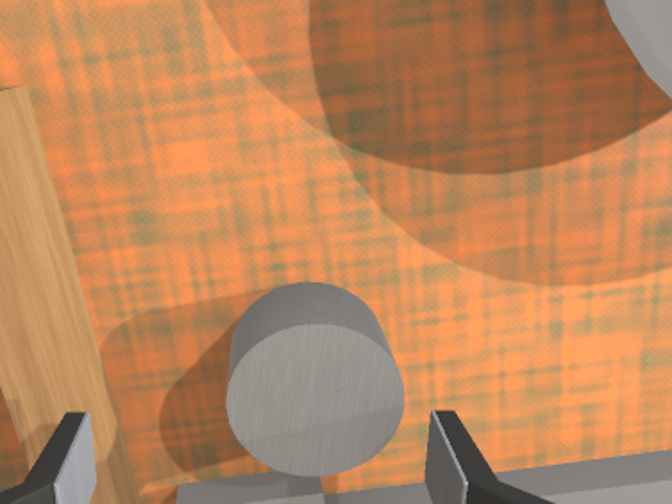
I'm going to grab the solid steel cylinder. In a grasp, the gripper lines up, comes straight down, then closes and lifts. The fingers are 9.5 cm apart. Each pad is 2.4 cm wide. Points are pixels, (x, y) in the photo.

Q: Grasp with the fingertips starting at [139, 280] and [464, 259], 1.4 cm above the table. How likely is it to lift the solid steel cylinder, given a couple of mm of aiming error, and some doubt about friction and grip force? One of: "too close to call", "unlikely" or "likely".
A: unlikely
